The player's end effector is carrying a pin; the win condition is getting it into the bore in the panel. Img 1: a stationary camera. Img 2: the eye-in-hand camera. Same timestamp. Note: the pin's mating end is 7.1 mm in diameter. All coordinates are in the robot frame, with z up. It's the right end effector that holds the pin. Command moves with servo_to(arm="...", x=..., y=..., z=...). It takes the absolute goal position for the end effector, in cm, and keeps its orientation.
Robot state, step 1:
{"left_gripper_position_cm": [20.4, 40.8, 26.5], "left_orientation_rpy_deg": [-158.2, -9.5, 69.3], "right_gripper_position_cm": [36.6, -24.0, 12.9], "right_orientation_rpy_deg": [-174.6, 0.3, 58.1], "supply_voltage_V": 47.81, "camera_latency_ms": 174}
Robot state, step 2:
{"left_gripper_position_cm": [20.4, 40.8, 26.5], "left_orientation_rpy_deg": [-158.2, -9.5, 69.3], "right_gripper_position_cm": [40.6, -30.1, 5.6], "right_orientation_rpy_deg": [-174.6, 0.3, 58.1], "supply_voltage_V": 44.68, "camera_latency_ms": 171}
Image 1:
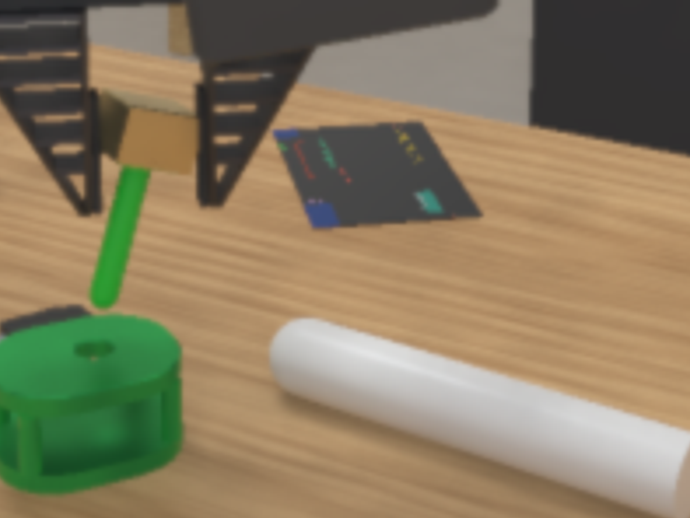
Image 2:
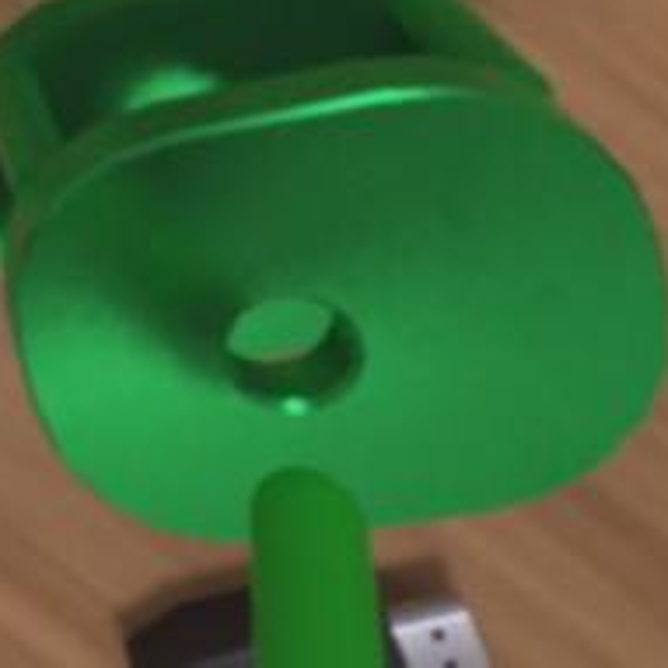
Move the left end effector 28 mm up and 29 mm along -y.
servo_to(arm="left", x=20.4, y=37.9, z=29.3)
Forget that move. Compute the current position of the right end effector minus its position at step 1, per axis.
[4.0, -6.1, -7.3]
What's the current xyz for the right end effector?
[40.6, -30.1, 5.6]
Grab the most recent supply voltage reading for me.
44.68 V
